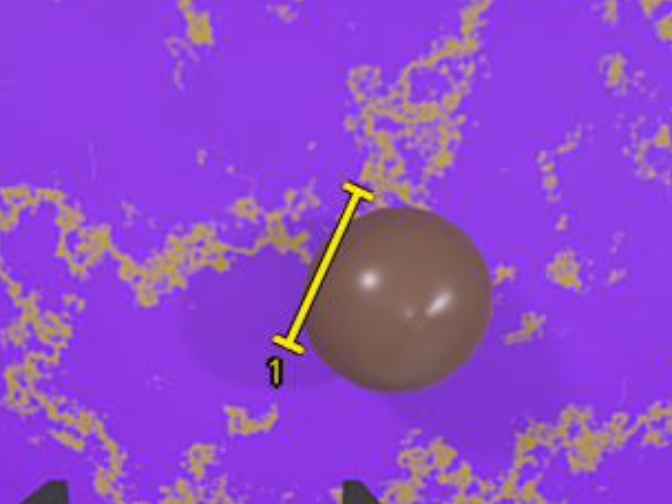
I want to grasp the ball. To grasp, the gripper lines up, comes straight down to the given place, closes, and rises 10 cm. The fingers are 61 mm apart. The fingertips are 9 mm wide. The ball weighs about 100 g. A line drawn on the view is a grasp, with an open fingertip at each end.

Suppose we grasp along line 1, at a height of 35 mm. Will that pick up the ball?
No
